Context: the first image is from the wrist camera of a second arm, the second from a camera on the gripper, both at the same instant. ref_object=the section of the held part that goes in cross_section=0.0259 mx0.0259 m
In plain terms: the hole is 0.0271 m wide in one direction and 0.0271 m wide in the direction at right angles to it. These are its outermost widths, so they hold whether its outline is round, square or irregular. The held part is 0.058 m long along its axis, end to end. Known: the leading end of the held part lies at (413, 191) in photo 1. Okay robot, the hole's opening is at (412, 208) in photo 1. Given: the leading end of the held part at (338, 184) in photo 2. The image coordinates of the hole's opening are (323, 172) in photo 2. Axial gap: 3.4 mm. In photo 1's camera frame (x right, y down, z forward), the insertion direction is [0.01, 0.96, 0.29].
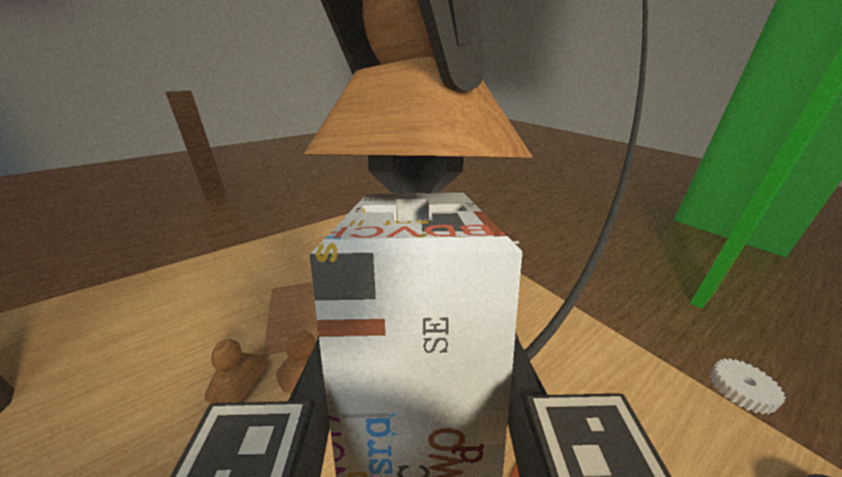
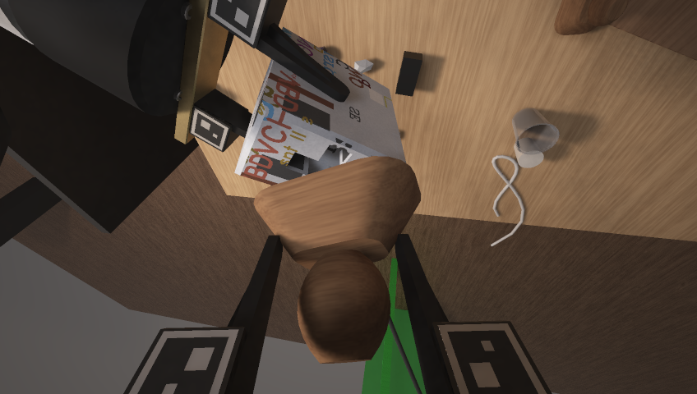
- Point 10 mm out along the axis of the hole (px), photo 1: (411, 168)
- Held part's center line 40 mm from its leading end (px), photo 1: (414, 25)
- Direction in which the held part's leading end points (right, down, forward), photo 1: [-0.02, 0.97, 0.25]
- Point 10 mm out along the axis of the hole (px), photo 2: (323, 193)
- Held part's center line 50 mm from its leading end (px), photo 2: (344, 327)
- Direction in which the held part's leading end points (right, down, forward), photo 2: [-0.06, -0.82, 0.56]
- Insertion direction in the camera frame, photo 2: [-0.03, -0.80, 0.60]
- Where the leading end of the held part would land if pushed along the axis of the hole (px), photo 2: (337, 178)
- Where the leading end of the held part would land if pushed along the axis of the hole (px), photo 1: (413, 203)
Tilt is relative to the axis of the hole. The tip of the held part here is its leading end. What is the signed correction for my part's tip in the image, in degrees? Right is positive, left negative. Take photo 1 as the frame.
2°
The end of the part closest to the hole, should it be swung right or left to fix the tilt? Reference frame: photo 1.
It should be swung right.
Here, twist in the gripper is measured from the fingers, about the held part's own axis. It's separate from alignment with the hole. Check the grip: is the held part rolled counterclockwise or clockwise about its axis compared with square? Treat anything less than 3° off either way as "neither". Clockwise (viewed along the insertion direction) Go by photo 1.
Counterclockwise
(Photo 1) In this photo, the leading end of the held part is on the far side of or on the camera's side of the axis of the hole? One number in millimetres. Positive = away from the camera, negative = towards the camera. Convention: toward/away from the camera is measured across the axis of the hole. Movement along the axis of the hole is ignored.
6.3
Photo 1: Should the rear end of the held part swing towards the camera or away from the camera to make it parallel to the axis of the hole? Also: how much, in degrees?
Towards, 2°
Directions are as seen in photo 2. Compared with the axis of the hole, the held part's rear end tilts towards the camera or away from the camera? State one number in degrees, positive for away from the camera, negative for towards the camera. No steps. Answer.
3
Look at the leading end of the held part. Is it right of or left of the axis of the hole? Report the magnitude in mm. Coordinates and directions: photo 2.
Right, 5.5 mm
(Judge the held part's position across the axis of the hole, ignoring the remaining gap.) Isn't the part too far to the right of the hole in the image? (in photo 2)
Yes
